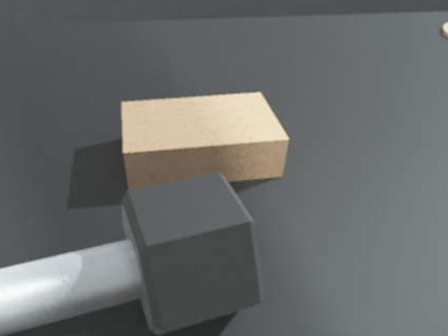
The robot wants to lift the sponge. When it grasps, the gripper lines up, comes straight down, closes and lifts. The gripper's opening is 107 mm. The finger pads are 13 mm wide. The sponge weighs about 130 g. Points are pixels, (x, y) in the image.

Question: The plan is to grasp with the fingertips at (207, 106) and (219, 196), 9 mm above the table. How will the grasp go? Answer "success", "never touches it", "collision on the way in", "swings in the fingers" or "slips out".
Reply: success
